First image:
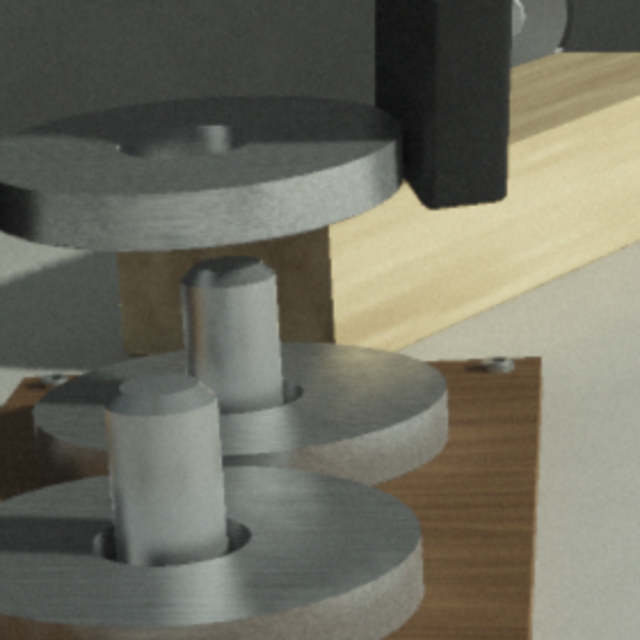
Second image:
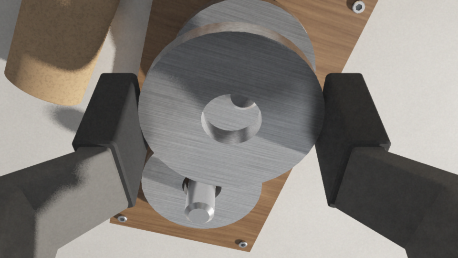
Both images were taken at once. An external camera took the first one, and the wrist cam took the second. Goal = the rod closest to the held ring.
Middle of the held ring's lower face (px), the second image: [231, 107]
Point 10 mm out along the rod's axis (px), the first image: [220, 183]
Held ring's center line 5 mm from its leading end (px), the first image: [186, 154]
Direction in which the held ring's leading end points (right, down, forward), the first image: [0.13, 0.93, 0.34]
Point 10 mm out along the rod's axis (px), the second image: [244, 112]
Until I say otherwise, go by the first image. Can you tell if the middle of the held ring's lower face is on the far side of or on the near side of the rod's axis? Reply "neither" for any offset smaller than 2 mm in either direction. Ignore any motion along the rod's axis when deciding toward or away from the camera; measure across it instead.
neither
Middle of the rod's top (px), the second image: [243, 96]
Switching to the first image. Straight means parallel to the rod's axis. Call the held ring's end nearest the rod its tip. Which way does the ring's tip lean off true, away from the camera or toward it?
Away
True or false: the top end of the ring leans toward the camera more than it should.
True
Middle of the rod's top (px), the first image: [226, 263]
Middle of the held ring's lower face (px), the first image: [189, 194]
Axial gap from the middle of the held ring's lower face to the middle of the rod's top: 8.8 mm
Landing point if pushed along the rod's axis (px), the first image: [194, 265]
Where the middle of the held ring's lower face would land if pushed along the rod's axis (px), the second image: [231, 93]
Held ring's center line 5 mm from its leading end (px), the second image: [231, 117]
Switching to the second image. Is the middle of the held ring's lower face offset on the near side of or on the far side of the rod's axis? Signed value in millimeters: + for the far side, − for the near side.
-1.2
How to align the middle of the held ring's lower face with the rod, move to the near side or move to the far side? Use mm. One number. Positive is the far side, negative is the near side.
1.2
